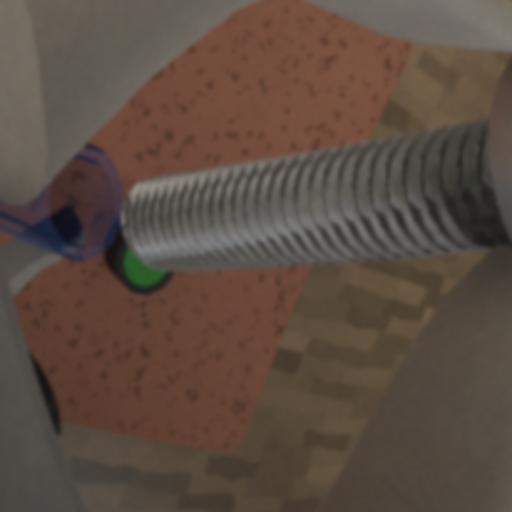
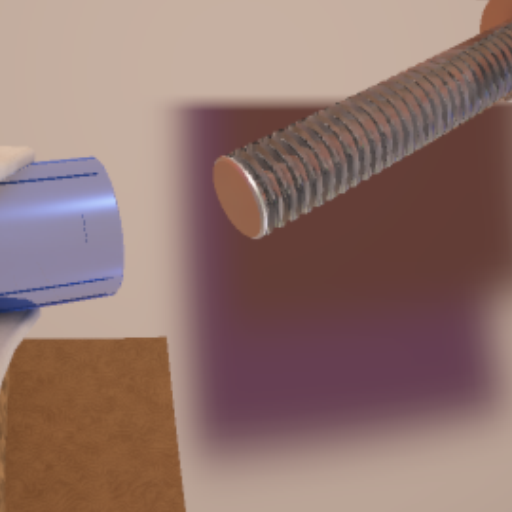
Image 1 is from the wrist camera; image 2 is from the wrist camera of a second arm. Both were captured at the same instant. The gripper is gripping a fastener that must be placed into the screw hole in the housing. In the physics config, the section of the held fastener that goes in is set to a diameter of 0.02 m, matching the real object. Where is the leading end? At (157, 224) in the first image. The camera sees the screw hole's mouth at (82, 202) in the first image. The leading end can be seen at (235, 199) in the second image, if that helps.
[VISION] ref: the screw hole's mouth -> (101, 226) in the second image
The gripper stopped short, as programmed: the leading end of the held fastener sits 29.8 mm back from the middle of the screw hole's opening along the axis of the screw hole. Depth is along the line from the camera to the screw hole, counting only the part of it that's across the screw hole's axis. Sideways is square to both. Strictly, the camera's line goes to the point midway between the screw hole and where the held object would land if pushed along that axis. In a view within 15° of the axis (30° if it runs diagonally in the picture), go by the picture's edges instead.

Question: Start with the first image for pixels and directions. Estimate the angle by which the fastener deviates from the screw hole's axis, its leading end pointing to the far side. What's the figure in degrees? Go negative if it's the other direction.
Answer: +12
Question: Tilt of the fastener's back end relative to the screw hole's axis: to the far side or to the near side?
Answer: near side
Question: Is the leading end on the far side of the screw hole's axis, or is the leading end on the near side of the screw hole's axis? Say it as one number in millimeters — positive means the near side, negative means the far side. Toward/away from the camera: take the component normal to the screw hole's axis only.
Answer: +2
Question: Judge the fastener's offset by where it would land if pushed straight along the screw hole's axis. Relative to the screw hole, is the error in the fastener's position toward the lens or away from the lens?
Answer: Toward the lens
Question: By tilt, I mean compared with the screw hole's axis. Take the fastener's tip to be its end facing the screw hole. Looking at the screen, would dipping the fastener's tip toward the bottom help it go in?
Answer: No
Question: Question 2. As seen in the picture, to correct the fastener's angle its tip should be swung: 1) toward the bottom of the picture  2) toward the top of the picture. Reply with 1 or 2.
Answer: 2
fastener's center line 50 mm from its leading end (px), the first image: (301, 209)
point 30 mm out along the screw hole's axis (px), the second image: (235, 205)
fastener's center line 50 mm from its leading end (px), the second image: (401, 115)
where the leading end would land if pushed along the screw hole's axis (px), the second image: (101, 219)
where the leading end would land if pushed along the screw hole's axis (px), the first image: (77, 199)
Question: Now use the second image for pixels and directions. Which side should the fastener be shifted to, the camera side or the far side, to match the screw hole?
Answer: The far side, 1 mm.
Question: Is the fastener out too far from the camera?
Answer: No
